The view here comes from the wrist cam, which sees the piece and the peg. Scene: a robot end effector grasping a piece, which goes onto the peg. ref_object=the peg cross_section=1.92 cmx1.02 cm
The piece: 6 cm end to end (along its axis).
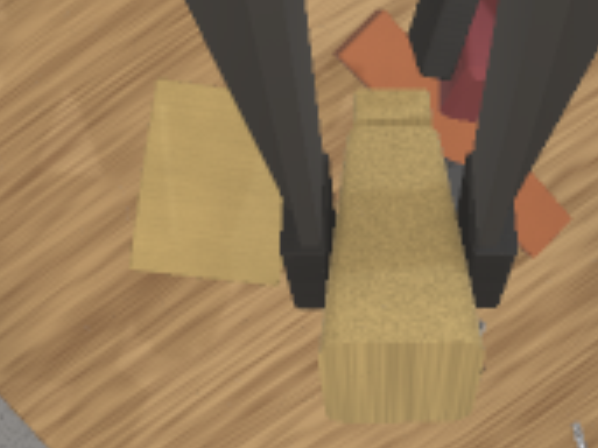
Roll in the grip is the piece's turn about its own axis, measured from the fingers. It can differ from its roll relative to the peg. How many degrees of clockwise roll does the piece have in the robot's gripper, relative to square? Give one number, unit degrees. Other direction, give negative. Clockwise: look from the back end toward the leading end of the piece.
0
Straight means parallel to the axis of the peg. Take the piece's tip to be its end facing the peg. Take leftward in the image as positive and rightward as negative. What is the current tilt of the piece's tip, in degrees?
2°
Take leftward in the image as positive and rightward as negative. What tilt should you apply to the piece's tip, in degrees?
-2°
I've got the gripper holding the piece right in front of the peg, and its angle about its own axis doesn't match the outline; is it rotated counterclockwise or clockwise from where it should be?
It's rotated 16° counterclockwise from where it should be.
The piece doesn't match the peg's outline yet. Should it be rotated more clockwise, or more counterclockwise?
It should be rotated more clockwise.
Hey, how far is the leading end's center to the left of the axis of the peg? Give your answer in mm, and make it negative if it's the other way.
18.0
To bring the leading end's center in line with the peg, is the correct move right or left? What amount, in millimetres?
18.0 mm right
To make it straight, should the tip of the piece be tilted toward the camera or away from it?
The tip should be tilted 12° toward the camera.
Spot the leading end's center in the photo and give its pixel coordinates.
(391, 131)
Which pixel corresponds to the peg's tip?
(474, 101)
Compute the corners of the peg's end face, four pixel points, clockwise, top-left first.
(473, 79), (500, 84), (474, 122), (448, 118)
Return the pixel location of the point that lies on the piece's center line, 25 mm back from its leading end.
(394, 222)
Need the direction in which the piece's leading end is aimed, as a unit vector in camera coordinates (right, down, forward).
[0.00, -0.82, 0.58]
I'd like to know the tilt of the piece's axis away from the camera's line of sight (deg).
44
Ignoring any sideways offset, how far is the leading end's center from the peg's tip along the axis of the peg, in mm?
7.5 mm
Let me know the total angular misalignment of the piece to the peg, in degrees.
12
